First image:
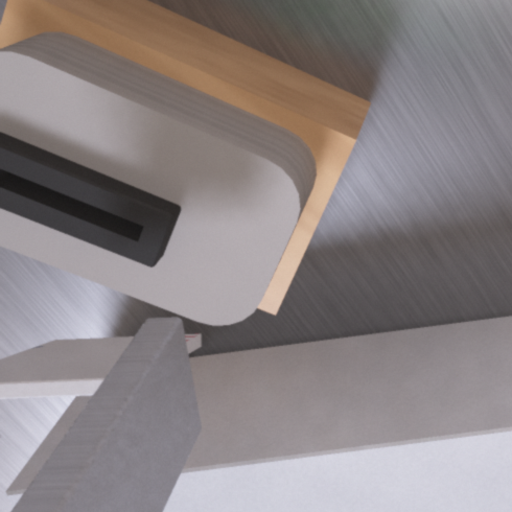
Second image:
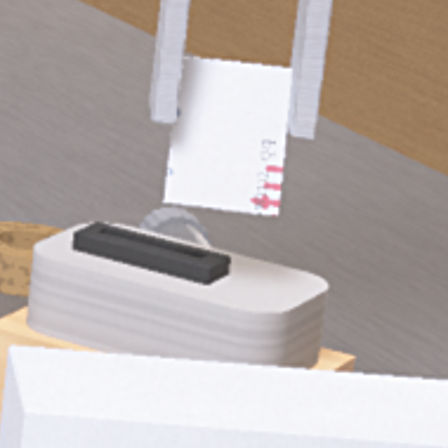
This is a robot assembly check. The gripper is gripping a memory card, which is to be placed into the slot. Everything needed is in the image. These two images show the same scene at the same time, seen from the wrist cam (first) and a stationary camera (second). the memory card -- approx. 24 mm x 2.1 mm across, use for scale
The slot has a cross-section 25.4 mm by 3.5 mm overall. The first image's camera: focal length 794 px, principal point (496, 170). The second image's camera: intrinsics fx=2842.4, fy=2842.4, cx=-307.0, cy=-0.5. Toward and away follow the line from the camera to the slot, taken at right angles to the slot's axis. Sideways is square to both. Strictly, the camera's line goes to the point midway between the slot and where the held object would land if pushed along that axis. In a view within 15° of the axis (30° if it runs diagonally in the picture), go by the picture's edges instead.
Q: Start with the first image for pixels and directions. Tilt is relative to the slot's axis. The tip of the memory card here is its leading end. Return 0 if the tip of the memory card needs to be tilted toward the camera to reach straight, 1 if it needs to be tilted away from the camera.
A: 0
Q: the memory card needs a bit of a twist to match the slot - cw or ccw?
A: cw
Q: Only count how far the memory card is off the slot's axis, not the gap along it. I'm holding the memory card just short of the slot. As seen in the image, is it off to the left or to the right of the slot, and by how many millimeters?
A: To the right, 22.3 mm
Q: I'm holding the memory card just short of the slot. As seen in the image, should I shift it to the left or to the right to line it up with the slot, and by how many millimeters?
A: To the left, 22.3 mm
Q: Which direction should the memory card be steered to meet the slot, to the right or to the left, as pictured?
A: It should be steered to the left.
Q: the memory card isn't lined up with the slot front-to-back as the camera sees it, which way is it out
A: back, away from the camera
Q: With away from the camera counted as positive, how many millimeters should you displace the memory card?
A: -4.3 mm
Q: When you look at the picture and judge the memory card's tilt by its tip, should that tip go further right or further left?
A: The tip should go further left.
